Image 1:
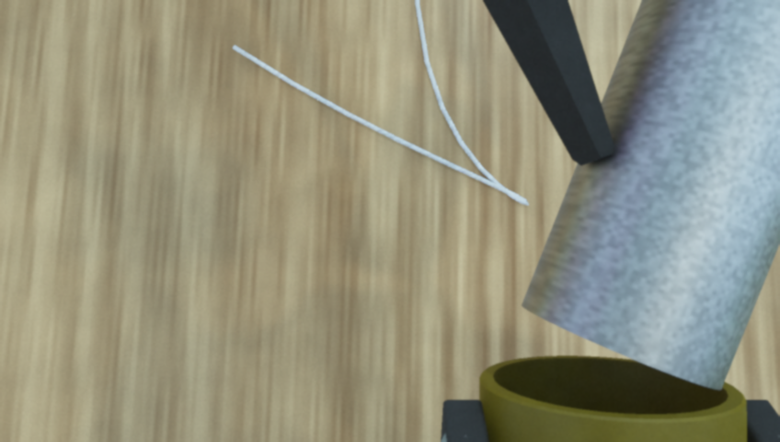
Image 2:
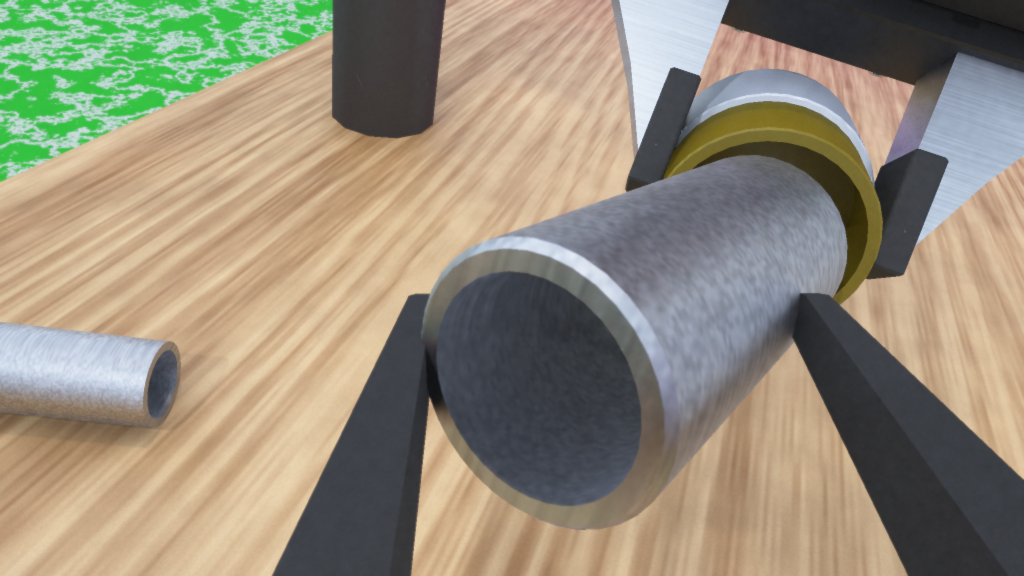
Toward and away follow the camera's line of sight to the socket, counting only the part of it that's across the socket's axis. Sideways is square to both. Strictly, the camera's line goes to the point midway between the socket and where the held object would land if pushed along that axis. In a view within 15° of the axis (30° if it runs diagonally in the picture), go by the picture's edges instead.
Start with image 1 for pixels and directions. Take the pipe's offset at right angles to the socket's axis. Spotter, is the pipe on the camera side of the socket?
No
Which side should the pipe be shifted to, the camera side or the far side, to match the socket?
The camera side, 1.1 mm.
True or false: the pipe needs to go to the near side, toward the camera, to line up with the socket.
True
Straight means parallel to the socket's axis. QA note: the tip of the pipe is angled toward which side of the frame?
Left
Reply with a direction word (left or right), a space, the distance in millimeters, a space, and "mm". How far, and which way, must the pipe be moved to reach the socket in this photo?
left 2.0 mm
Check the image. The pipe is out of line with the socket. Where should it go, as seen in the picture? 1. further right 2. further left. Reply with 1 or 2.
2
